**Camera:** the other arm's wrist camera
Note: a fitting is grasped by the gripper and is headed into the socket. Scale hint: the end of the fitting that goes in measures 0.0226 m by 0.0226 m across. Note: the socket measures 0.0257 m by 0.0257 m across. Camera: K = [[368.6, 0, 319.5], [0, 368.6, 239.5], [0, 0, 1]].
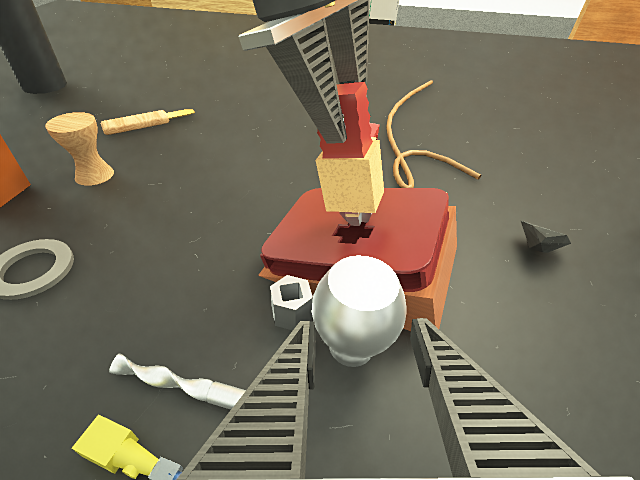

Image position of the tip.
(358, 219)

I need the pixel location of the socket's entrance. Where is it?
(353, 230)

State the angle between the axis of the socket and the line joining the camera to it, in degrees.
55°

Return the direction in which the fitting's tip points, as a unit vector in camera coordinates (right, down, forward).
[0.18, 0.79, 0.59]

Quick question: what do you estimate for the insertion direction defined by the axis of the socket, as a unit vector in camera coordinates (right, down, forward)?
[0.24, 0.78, 0.58]

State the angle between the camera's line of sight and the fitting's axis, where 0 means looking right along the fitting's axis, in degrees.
56°

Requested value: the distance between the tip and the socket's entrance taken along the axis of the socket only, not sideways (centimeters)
0.29 cm

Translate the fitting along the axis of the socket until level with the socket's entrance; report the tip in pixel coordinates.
(358, 222)

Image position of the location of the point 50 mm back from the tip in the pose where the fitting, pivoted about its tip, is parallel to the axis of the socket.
(343, 154)

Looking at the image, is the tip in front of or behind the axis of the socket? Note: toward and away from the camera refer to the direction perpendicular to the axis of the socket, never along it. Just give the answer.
behind

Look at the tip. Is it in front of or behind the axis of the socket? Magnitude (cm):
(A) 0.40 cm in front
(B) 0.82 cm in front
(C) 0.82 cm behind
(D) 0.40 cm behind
C

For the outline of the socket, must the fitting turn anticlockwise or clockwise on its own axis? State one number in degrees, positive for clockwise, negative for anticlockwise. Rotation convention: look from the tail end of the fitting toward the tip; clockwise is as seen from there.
4

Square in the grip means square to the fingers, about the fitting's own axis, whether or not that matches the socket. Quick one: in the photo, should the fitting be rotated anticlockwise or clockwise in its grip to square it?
It should be rotated clockwise in its grip.

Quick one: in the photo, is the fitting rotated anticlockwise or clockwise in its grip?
It's rotated anticlockwise in its grip.

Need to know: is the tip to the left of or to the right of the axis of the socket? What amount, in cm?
right, 0.52 cm

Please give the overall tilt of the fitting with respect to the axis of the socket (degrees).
3°
